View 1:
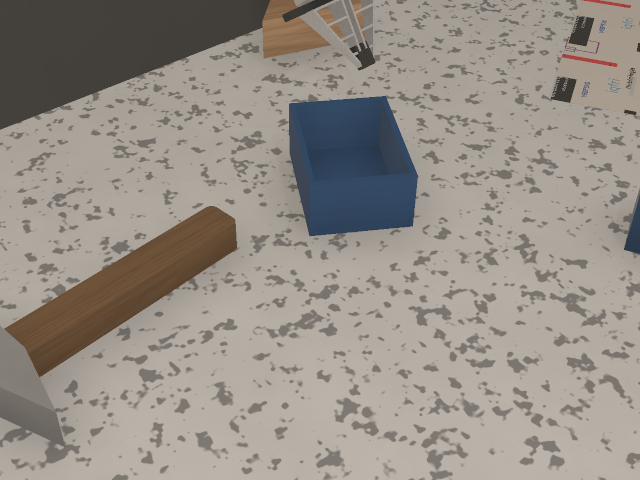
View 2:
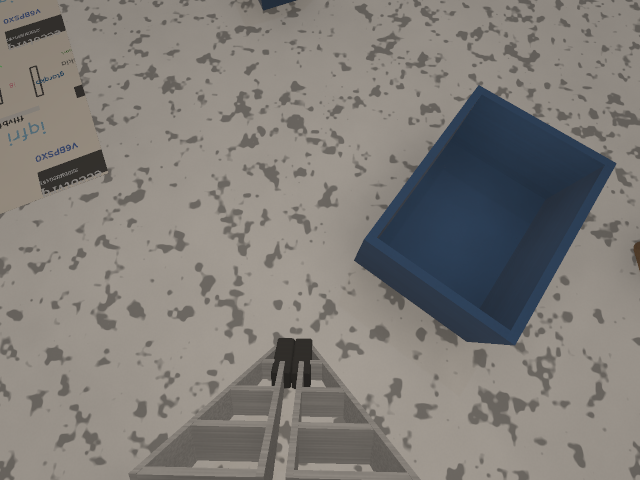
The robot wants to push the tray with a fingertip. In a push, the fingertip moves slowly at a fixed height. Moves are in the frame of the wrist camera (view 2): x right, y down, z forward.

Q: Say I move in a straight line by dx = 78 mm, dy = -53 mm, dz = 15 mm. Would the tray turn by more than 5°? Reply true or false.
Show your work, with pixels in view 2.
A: The push goes from (295, 345) to (468, 217).
In view 2, it goes mostly right.
The center of mass is at (468, 219). Projected to the push's height, it's at (488, 204).
The push's line passes through the center of mass.
Pushing right, through the center of mass, slides it with almost no turn.
Answer: false

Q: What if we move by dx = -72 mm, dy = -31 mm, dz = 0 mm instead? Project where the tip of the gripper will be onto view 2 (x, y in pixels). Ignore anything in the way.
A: (119, 269)

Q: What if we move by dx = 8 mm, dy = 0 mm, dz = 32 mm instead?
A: (316, 324)
